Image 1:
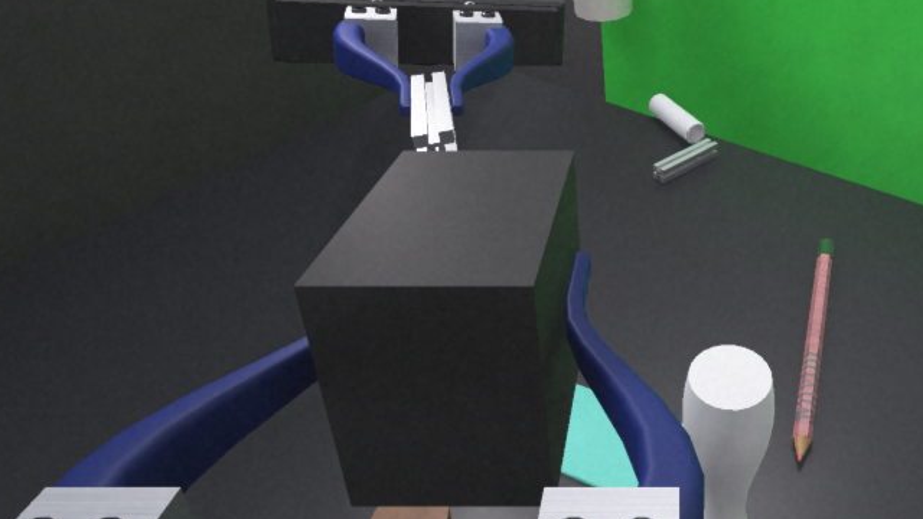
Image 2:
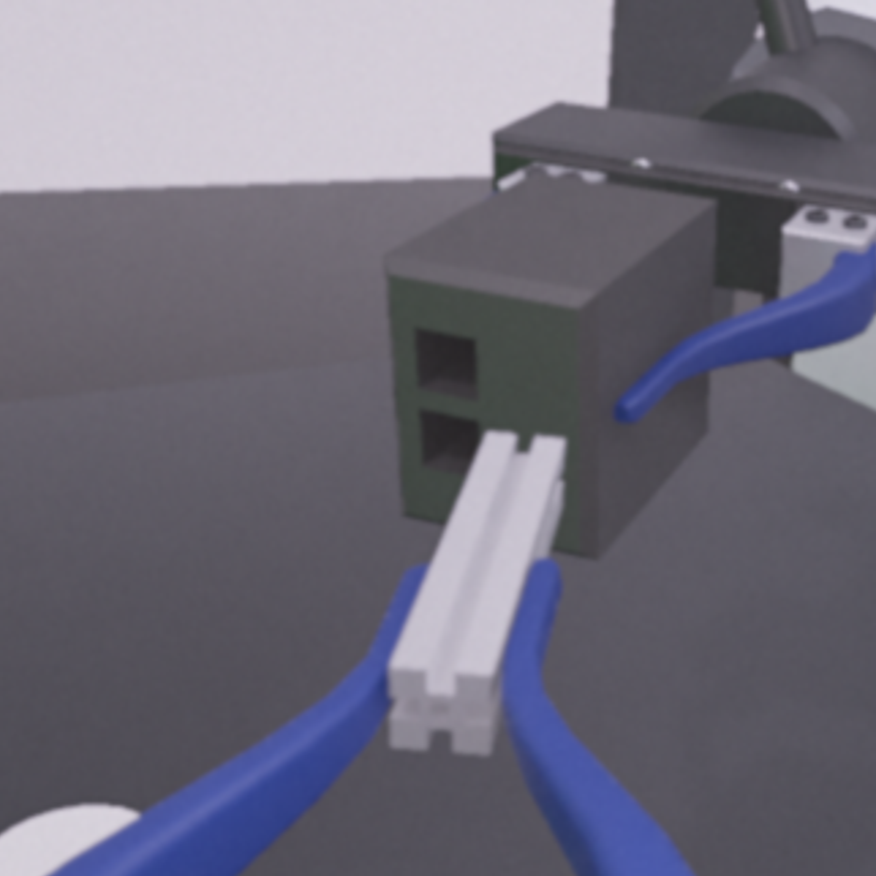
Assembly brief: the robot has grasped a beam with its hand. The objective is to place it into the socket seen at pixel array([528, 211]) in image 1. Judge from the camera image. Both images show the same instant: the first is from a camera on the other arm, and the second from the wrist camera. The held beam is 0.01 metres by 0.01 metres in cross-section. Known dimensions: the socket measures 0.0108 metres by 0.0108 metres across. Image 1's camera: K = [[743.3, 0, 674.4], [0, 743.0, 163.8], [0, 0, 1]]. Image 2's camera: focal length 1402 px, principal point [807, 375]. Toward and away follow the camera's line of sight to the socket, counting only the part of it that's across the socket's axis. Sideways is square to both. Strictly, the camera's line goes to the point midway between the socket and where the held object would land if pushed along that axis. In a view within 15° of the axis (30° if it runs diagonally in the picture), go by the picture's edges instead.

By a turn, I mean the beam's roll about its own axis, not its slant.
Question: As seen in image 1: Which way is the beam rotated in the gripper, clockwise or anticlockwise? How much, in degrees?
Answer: 9 degrees anticlockwise
